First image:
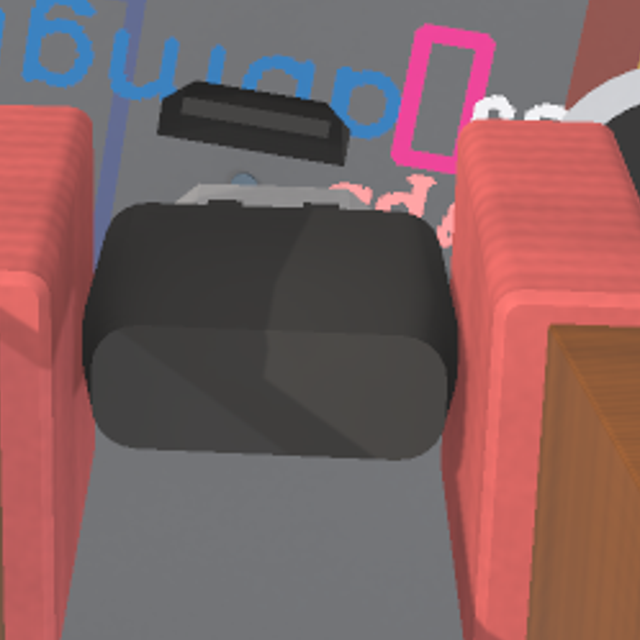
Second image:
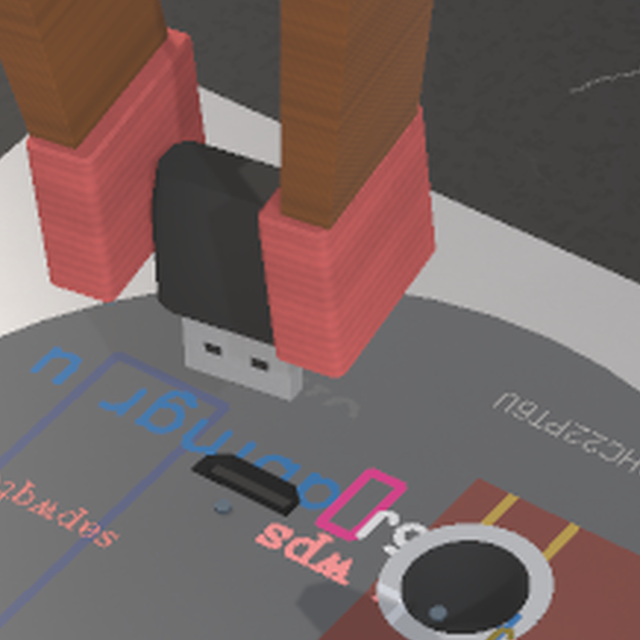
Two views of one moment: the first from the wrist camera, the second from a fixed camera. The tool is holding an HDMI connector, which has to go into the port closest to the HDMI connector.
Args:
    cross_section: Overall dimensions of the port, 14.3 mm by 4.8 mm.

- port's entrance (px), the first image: (255, 121)
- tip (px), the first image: (272, 217)
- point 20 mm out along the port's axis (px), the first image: (249, 227)
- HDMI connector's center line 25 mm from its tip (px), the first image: (268, 364)
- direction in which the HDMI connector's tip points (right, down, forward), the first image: [0.09, -0.20, 0.98]
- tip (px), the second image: (248, 374)
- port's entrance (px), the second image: (250, 481)
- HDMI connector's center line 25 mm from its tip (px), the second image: (237, 202)
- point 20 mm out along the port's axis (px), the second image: (235, 359)
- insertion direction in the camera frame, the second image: [0.06, 0.71, 0.70]
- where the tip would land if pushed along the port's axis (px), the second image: (261, 485)
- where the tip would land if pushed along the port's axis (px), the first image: (275, 122)
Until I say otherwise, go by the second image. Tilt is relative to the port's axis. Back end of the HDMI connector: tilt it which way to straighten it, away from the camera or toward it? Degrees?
Toward the camera, 3.9°
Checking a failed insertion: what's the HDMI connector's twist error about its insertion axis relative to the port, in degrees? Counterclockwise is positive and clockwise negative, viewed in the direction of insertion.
8.5°
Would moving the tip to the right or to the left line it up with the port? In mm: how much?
left, 1 mm
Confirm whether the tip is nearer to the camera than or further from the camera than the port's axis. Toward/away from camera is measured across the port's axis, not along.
nearer
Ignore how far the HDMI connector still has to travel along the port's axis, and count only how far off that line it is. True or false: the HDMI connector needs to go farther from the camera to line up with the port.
True
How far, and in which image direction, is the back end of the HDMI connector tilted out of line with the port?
2.5° to the right
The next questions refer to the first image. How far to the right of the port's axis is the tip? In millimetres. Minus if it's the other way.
1
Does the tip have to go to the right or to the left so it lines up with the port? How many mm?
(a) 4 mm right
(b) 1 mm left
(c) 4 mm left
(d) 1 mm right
b
